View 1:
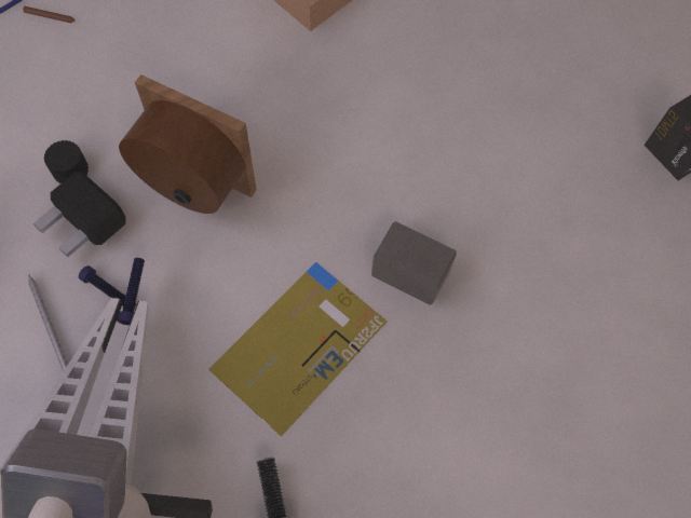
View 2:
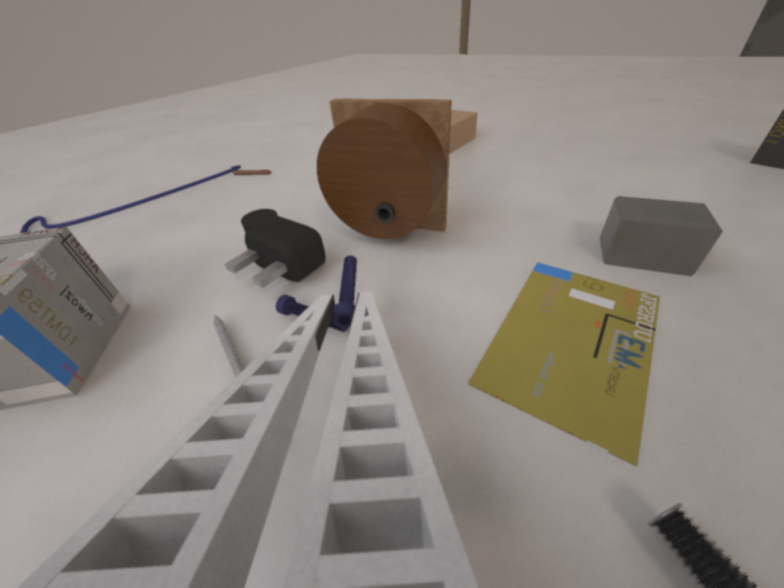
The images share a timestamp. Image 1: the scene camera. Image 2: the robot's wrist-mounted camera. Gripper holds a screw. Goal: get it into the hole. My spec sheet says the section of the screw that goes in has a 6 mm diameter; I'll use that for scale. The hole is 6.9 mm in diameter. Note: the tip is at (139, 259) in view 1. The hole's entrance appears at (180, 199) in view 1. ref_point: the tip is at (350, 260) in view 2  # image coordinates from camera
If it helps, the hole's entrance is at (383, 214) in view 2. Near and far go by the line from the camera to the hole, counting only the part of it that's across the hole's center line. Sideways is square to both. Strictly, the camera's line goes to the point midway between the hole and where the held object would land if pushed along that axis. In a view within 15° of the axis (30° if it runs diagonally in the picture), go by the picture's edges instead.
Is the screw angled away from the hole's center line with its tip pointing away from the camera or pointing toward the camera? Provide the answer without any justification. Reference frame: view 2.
Away
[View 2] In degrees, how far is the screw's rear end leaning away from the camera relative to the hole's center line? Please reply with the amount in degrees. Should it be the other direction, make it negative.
-13
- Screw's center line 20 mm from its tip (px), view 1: (131, 293)
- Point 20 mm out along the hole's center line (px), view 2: (368, 233)
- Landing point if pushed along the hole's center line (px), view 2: (384, 215)
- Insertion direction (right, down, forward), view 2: [0.34, -0.63, 0.70]
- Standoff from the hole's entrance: 41.4 mm
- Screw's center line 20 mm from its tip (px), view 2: (347, 290)
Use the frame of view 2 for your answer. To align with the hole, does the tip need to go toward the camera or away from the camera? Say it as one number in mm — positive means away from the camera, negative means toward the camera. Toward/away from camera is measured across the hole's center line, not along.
-0.3
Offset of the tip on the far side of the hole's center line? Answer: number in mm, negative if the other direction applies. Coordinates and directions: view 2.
0.3
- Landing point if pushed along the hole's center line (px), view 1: (180, 200)
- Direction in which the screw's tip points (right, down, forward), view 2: [-0.04, -0.66, 0.75]
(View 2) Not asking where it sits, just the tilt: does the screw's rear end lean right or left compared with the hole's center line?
Right
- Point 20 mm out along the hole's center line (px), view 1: (160, 227)
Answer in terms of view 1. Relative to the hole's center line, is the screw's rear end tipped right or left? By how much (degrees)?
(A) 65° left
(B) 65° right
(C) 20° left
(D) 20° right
D
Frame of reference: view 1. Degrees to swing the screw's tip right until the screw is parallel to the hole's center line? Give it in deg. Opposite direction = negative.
20
